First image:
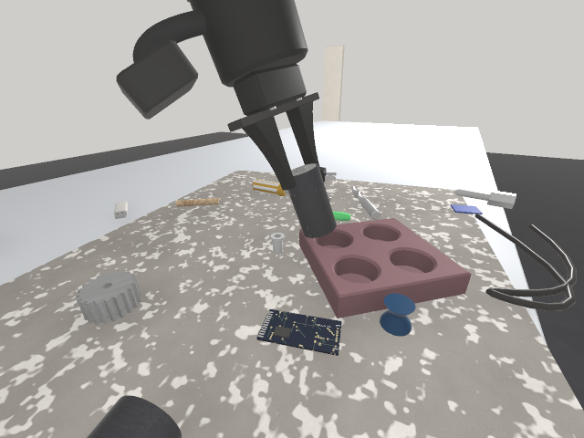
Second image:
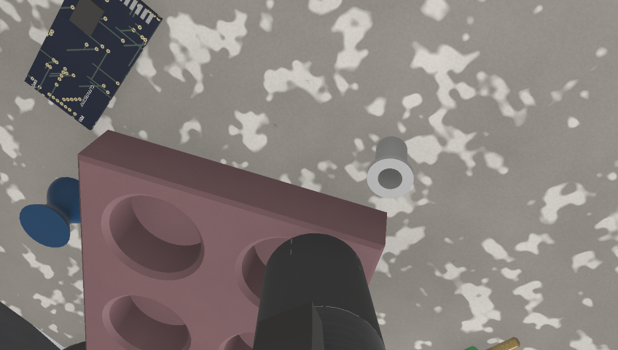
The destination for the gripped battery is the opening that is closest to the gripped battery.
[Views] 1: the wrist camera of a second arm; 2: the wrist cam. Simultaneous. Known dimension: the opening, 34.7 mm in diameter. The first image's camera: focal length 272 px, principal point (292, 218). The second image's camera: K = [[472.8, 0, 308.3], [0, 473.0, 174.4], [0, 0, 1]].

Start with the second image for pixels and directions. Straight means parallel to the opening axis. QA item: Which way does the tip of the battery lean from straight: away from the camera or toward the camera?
The tip leans 17° away from the camera.
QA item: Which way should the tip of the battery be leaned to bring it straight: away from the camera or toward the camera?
The tip should be leaned 17° toward the camera.
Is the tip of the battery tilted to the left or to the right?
The tip is tilted to the left.
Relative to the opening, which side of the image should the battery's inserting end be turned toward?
Right
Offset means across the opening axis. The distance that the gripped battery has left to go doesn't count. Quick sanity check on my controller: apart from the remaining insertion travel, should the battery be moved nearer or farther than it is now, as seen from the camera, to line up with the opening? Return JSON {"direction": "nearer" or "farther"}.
{"direction": "farther"}
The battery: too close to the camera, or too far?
Too close
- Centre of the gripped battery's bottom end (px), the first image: (320, 229)
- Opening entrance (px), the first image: (333, 238)
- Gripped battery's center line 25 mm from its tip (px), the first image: (312, 206)
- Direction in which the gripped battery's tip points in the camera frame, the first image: [0.33, 0.88, 0.36]
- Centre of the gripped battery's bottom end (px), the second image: (314, 279)
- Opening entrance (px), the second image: (287, 280)
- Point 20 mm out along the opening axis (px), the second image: (274, 324)
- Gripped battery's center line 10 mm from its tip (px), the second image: (314, 294)
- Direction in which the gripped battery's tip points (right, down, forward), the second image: [-0.02, -0.27, 0.96]
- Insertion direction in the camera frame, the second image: [0.17, -0.51, 0.84]
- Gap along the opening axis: 7 mm
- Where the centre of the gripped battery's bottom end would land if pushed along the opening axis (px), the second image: (317, 265)
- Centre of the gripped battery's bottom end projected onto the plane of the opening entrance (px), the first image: (319, 235)
